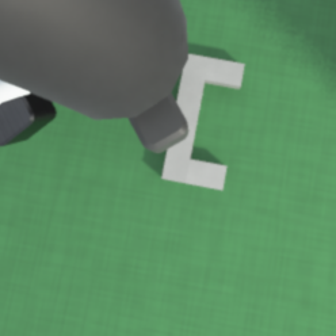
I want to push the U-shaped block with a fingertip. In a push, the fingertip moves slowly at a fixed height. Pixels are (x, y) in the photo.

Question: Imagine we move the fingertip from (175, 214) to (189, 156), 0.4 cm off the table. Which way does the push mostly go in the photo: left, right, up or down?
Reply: up

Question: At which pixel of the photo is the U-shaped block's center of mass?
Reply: (196, 119)

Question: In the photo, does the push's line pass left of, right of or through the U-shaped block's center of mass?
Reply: Through it

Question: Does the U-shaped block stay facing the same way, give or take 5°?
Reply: Yes
